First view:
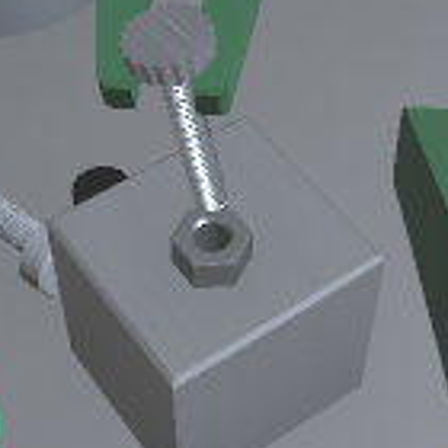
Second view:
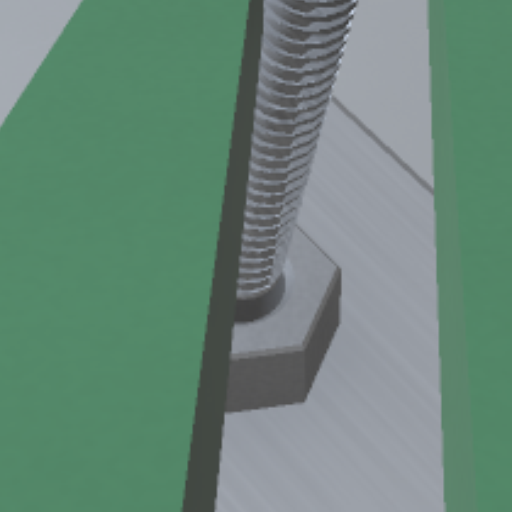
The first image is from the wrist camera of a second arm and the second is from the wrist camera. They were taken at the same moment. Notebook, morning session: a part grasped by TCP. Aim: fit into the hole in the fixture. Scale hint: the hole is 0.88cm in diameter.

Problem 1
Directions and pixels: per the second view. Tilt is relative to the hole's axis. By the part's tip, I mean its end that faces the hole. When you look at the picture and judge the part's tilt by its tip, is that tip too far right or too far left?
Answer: The tip is too far left.

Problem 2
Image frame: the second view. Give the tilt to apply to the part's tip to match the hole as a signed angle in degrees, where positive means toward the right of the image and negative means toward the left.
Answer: +9°

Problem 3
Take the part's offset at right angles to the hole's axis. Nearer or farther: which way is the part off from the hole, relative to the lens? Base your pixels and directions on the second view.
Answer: Nearer

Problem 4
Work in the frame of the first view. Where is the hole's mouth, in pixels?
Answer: (211, 234)

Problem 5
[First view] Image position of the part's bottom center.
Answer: (211, 199)

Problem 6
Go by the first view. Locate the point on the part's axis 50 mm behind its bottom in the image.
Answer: (168, 45)

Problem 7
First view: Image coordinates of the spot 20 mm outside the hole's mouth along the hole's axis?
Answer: (210, 181)

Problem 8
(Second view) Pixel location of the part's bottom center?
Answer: (238, 266)

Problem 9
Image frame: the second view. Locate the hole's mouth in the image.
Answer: (239, 279)

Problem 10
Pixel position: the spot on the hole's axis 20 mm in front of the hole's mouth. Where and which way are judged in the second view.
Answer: (235, 146)

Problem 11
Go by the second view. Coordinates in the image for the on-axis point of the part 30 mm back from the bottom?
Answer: (294, 47)

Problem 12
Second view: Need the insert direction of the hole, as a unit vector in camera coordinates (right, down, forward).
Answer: [-0.03, 0.69, 0.73]

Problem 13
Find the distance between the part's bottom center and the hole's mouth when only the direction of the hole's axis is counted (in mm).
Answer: 8.0 mm

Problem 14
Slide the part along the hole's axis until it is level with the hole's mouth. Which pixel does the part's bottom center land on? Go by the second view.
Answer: (240, 316)

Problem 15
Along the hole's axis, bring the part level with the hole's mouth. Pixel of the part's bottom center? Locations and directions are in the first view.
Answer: (212, 220)
